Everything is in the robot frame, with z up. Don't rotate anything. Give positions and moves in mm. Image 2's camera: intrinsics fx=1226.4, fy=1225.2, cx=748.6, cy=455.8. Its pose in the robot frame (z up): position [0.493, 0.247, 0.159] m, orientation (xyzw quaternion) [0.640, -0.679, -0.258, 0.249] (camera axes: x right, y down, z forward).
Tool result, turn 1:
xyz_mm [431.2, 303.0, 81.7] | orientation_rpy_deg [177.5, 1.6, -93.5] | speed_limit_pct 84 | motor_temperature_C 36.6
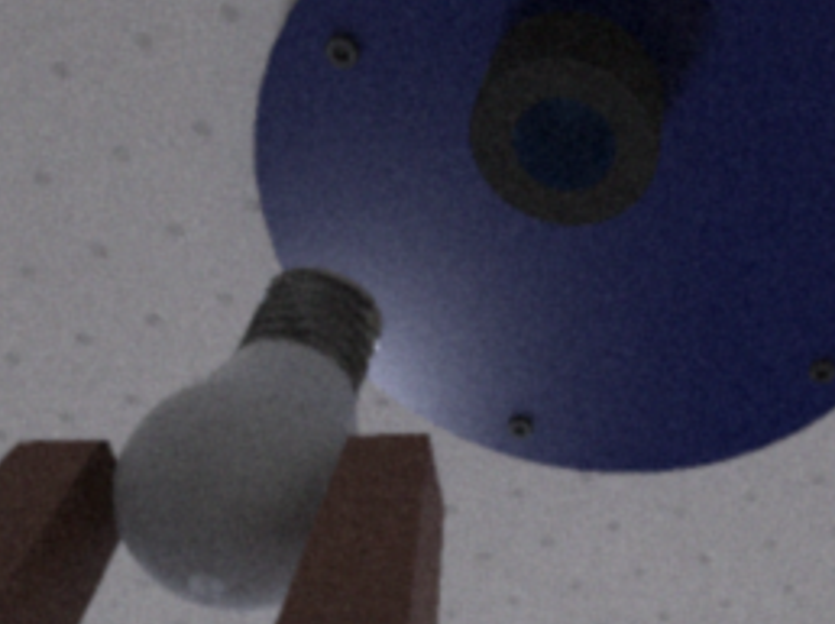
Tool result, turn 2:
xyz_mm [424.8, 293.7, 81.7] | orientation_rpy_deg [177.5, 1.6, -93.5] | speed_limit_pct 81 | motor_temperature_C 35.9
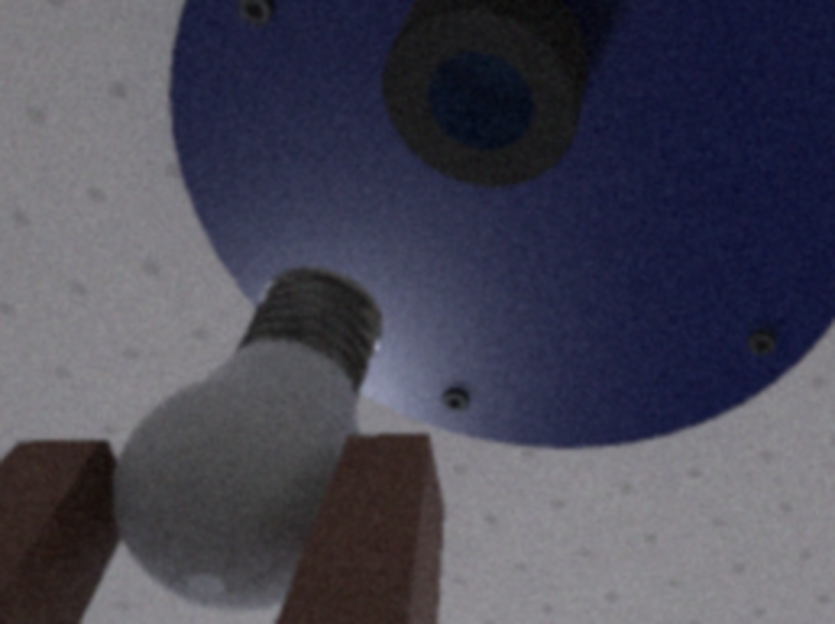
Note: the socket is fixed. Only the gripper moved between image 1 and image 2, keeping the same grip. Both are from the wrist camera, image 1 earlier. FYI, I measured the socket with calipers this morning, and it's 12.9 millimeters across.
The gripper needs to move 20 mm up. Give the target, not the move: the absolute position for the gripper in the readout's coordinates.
[424.8, 293.7, 101.7]
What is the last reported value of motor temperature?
35.9 C
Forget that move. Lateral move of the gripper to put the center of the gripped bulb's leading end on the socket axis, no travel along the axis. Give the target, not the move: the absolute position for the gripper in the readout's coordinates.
[427.6, 283.5, 81.7]
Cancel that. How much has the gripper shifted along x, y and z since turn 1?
[-6.4, -9.3, 0.0]
